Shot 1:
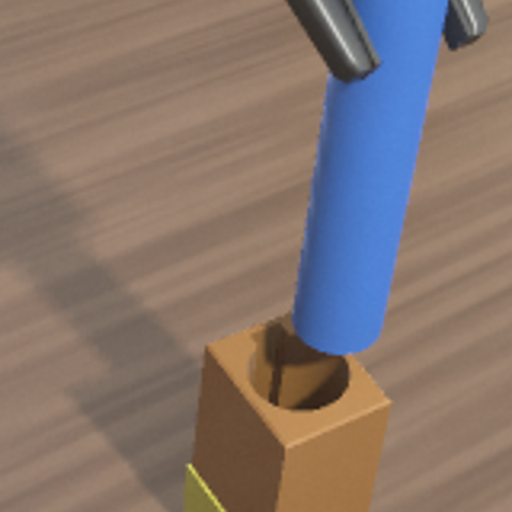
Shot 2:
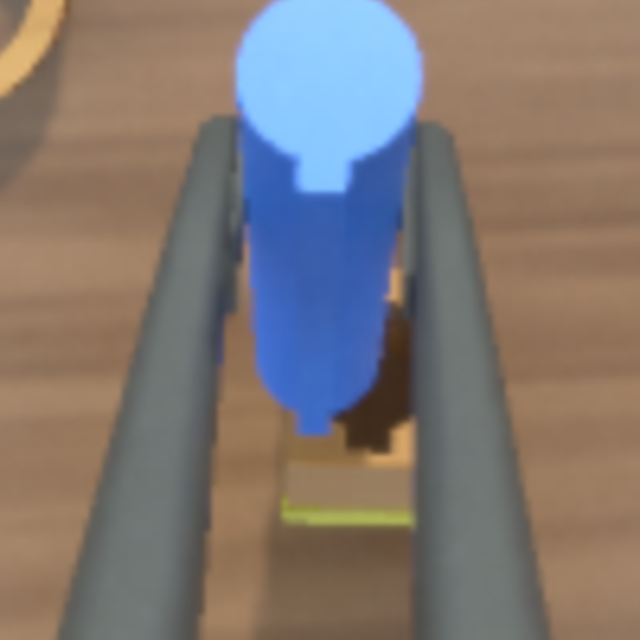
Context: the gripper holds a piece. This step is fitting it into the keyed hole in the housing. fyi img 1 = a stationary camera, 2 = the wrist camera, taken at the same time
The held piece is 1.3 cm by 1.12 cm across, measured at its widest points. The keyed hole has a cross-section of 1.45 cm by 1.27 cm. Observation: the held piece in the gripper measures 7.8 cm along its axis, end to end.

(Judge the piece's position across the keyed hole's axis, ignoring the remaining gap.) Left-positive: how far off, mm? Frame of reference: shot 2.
5.1 mm
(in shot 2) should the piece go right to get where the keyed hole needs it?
yes
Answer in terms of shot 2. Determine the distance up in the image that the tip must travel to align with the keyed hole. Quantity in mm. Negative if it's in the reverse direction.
0.4
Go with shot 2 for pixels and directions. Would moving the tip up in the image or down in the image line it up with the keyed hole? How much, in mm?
Up, 0.4 mm
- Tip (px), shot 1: (337, 320)
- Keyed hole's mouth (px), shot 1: (299, 372)
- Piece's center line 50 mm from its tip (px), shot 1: (391, 16)
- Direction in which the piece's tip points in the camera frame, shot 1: [-0.27, 0.68, 0.68]
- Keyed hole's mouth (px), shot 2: (371, 364)
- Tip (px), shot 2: (317, 353)
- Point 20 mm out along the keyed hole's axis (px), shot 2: (377, 316)
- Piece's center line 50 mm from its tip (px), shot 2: (323, 201)
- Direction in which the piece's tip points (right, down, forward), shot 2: [-0.06, 0.38, 0.92]
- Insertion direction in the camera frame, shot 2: [-0.05, 0.37, 0.93]
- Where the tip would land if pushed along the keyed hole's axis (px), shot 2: (317, 368)
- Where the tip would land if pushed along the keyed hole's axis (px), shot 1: (331, 354)
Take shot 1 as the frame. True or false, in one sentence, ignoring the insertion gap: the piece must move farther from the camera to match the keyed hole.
False, it must not move farther from the camera.
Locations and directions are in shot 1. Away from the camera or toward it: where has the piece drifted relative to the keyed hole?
Away from it
